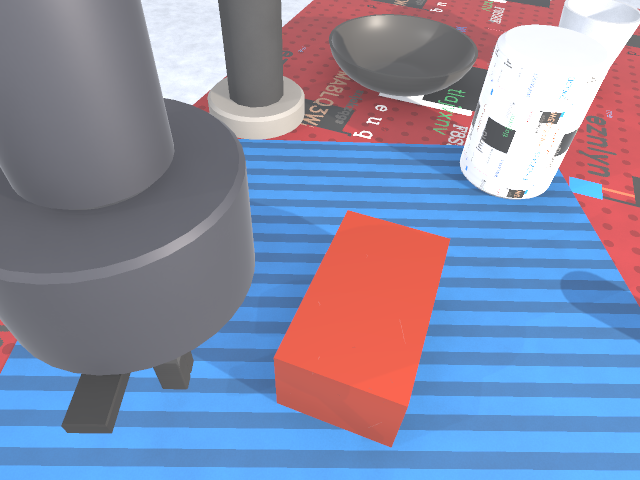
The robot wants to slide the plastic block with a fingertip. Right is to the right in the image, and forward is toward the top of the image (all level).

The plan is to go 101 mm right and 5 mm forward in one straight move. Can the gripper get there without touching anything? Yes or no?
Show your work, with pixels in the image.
Path of the gripper's tip: (178, 374) to (384, 367)
Height above the table: 27 mm to 27 mm
After 42 mm, a finger hits the plastic block at (274, 357).
Answer: No
